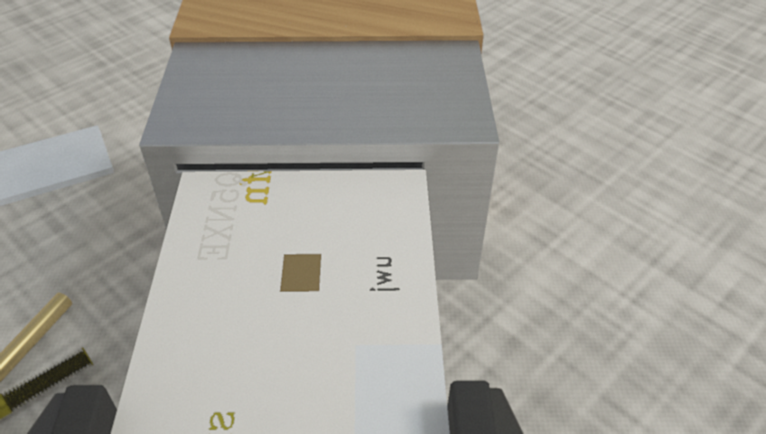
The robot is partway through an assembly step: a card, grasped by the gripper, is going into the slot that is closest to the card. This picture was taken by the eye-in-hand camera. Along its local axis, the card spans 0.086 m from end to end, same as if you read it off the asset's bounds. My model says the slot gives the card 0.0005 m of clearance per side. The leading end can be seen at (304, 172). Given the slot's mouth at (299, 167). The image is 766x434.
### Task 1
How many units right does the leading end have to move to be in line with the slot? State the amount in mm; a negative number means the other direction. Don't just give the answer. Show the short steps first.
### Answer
Leading end at (304, 172), slot at (299, 167)
Gap along the axis ≈ 1.1 mm
Pushed straight in, it lands at (304, 168)
Its miss has a component of 5.3 px right
Scale that way ≈ 4.5 px/mm
Offset = 5.3 / 4.5 = 1.2 mm
Answer: -1.2

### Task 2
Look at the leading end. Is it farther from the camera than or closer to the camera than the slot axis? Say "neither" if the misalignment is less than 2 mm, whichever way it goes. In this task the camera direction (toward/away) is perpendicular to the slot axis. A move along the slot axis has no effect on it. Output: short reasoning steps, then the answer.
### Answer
Leading end at (304, 172), slot at (299, 167)
Gap along the axis ≈ 1.1 mm
Pushed straight in, it lands at (304, 168)
Its miss has a component of 0.8 px farther from the camera
Scale that way ≈ 3.35 px/mm
Offset = 0.8 / 3.35 = 0.2 mm
Answer: neither

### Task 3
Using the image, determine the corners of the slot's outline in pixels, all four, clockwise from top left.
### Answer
(177, 165), (420, 163), (420, 169), (179, 171)

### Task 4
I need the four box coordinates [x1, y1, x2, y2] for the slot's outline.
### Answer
[177, 163, 420, 171]

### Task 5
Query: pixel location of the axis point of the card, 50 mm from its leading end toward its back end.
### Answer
(287, 363)

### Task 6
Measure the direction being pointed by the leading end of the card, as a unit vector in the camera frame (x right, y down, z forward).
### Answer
[-0.01, -0.72, 0.69]

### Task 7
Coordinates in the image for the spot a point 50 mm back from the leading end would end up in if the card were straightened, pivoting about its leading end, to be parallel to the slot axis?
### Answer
(287, 364)

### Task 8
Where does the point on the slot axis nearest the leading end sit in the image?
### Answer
(299, 170)
